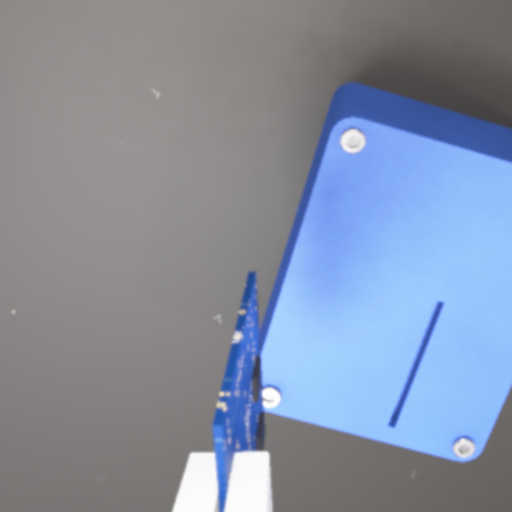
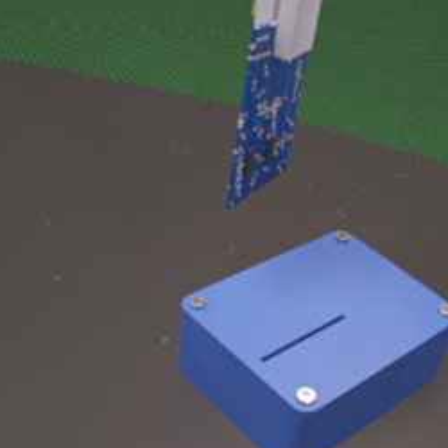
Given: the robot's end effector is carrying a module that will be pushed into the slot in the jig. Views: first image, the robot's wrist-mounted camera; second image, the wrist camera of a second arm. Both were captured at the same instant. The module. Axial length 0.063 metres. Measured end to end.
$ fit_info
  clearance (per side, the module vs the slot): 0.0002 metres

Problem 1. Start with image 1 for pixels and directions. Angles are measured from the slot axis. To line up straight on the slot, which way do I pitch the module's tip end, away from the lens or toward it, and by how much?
Toward the lens, 4°
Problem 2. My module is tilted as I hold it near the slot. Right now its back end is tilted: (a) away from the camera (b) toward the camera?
b
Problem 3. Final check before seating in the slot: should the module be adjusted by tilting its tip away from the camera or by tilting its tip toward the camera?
It should be adjusted by tilting its tip 4° toward the camera.
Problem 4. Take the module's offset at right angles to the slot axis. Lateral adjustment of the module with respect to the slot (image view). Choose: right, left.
Right
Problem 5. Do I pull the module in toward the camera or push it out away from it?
Push it out away from the camera, 23 mm.
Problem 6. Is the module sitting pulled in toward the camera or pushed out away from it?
Pulled in toward the camera, 23 mm.
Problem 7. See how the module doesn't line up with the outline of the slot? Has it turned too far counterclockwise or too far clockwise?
counterclockwise
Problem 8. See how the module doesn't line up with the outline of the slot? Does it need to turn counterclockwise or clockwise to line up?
clockwise
